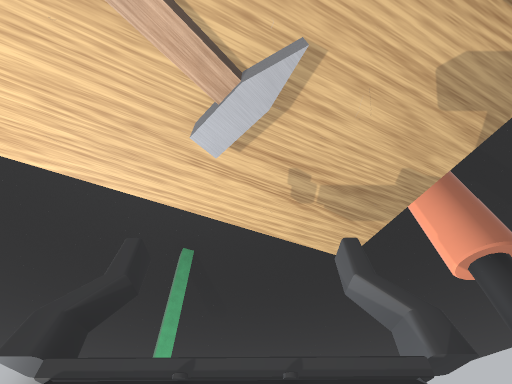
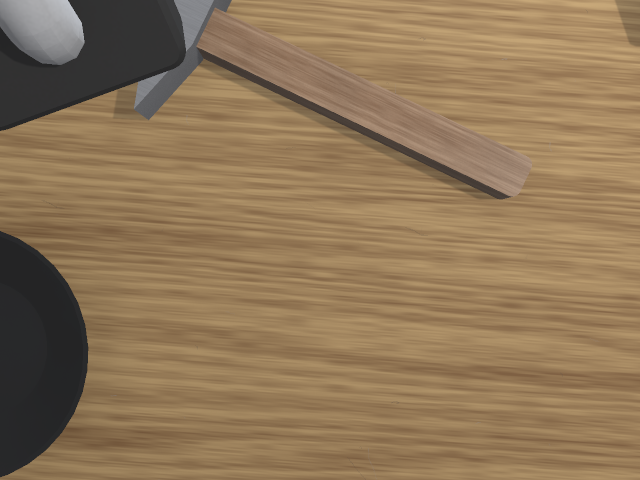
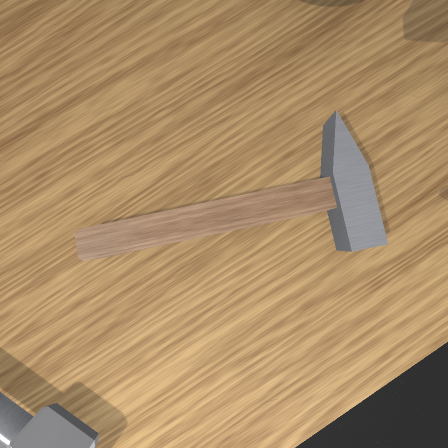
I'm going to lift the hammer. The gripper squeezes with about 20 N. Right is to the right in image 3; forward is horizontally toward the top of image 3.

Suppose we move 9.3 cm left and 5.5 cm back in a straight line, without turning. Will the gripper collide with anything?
No
